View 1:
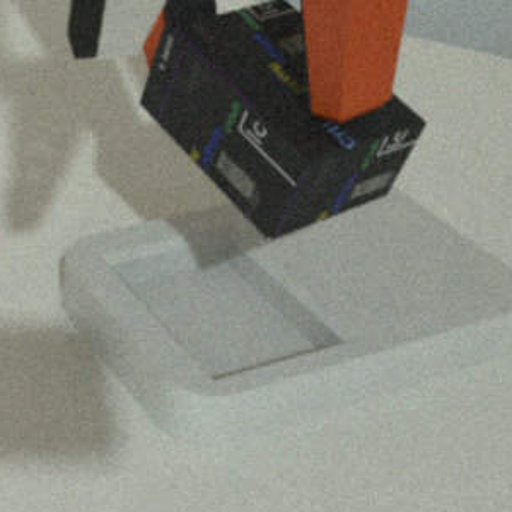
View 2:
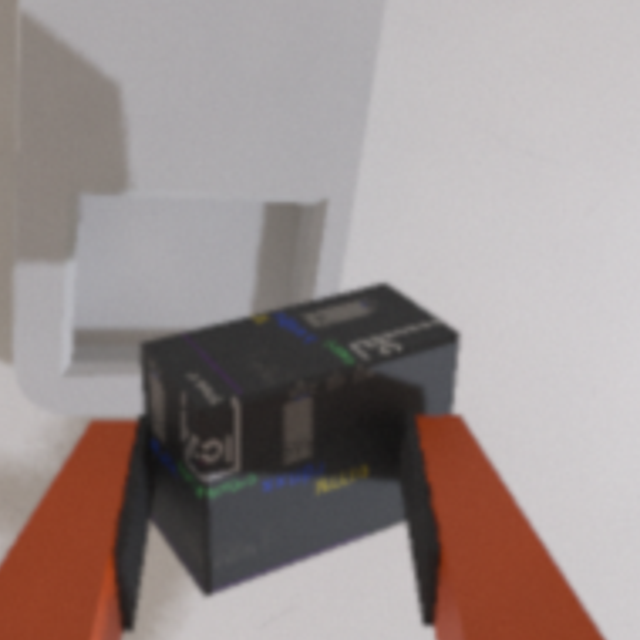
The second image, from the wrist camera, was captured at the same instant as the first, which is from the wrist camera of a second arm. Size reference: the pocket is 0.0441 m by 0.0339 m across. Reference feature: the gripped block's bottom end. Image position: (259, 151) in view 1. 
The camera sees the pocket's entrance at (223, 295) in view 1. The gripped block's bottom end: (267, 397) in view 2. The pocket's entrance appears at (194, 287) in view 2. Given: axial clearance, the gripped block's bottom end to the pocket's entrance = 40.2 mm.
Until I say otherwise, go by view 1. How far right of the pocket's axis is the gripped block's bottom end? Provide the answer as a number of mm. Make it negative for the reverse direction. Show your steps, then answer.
Leading end at (259, 151), pocket at (223, 295)
Gap along the axis ≈ 40.2 mm
Pushed straight in, it lands at (230, 308)
Its miss has a component of 9.0 px right
Scale that way ≈ 4.56 px/mm
Offset = 9.0 / 4.56 = 2.0 mm
So: 2.0

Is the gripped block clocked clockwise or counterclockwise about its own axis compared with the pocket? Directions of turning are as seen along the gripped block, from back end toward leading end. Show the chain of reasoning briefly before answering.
Across its leading end, its midline runs from (198, 91) to (325, 217)
Matched to the pocket, that would run from (209, 89) to (314, 221)
So it's rolled about 8° counterclockwise
So: counterclockwise

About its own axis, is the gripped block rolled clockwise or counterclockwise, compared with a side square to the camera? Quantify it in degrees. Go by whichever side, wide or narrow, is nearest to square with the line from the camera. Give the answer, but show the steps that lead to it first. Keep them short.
Across its leading end, its midline runs from (198, 91) to (325, 217)
Square to the camera, that would run from (167, 114) to (354, 189)
So it's rolled about 35° clockwise
So: clockwise, 35°

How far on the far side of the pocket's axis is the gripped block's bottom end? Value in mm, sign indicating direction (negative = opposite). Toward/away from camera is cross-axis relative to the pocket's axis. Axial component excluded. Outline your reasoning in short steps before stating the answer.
View 1: leading end at (259, 151), pocket at (223, 295)
View 2: leading end at (267, 397), pocket at (194, 287)
Let g be the gap along the axis, d the offset away from view 1's camera, and s the offset to the right in view 1
s ≈ 2.0 mm
In view 1 it looks 30.3 mm out along the axis: 0.82 g + 0.58 d = 30.3
In view 2 it looks 20.6 mm out along the axis: 0.44 g - 0.83 d - 0.35 s = 20.6
Solving: g = 40.1 mm, d = -4.4 mm
So: -4.4

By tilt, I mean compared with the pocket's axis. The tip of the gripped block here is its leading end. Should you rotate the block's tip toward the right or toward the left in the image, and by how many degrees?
Toward the right, 10°

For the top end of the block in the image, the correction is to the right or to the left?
left

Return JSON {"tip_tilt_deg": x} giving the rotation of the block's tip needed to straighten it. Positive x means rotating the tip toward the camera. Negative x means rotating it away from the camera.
{"tip_tilt_deg": 11}

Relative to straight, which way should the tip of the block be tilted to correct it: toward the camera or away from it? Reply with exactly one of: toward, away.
toward
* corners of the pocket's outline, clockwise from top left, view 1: (110, 258), (229, 230), (346, 335), (215, 372)
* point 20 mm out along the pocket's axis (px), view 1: (236, 221)
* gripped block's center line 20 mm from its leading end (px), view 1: (291, 76)
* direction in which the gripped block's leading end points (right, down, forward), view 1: [-0.14, 0.71, 0.69]
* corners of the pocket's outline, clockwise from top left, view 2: (79, 197), (317, 207), (294, 365), (72, 367)
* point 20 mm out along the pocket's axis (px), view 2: (214, 333)
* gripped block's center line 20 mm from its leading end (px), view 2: (333, 462)
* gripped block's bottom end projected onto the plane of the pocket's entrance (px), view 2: (217, 294)
